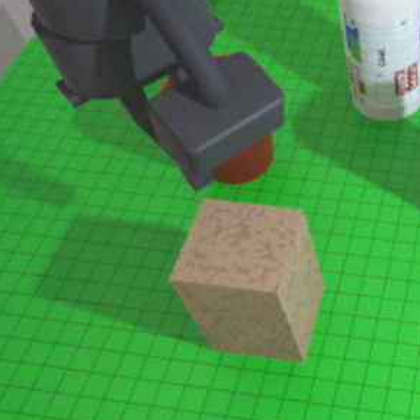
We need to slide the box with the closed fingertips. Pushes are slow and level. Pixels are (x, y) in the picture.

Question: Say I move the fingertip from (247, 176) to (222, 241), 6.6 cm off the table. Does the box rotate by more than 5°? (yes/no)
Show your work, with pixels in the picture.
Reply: In the picture, it goes mostly down.
The center of mass is at (256, 284). Projected to the push's height, it's at (250, 272).
The push's line passes left of the center of mass.
Pushing down, left of the center of mass, turns it counterclockwise.
Answer: yes
